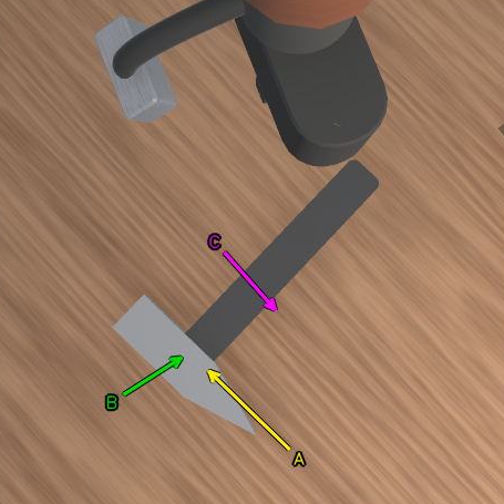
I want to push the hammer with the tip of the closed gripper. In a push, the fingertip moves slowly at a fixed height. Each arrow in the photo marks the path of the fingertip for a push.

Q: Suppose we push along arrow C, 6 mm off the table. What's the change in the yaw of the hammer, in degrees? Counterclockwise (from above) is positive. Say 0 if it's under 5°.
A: -33
